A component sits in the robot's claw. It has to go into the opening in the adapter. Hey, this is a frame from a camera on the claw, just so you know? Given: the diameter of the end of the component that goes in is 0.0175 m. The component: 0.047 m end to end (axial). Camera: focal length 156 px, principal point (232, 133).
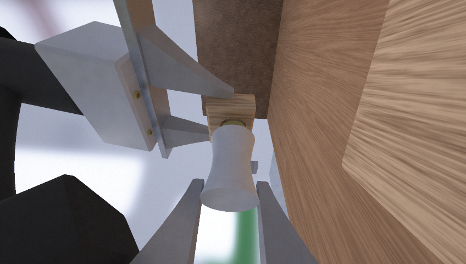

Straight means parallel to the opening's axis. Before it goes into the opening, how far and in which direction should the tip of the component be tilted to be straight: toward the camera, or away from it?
3.3° toward the camera

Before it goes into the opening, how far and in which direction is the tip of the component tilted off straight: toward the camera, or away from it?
3.3° away from the camera

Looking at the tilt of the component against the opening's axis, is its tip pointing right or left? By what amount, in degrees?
1.0° right

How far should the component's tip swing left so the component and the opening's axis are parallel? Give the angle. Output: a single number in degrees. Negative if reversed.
1.0

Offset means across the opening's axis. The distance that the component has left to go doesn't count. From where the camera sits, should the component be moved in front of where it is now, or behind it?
behind

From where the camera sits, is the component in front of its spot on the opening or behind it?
in front

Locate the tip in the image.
(233, 130)

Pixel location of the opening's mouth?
(233, 128)

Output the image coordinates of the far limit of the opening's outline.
(233, 136)

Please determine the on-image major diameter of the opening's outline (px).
26

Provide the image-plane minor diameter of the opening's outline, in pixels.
18

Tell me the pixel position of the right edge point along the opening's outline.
(246, 128)

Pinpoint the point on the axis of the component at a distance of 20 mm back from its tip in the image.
(232, 154)

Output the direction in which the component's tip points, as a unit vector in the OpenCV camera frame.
[0.05, -0.71, 0.70]

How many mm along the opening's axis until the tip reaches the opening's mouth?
3.3 mm

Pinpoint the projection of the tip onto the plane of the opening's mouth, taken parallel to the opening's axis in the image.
(233, 126)
